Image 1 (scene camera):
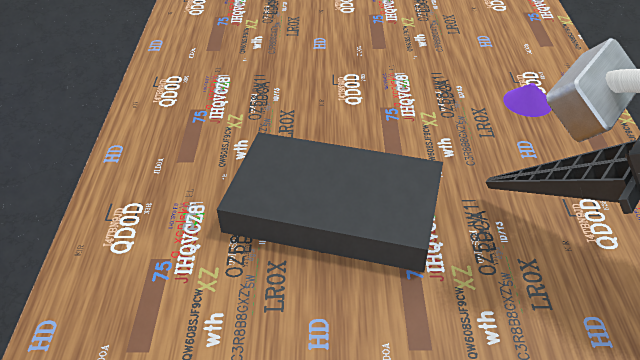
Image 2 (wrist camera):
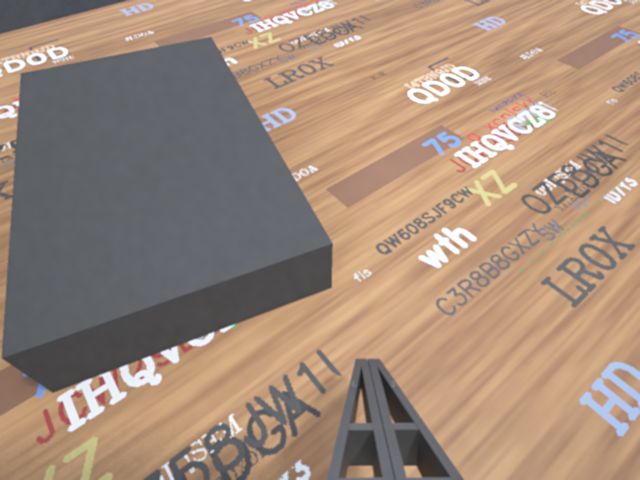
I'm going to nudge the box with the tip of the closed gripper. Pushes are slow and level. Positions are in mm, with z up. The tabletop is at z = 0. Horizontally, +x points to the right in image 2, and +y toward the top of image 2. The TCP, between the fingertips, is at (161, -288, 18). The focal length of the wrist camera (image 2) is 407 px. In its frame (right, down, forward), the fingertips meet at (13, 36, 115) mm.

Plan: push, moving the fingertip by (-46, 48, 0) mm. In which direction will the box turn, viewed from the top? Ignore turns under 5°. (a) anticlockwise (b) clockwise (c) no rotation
c

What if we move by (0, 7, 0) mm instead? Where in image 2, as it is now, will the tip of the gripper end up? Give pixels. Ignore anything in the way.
(365, 344)

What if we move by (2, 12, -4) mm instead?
(369, 336)
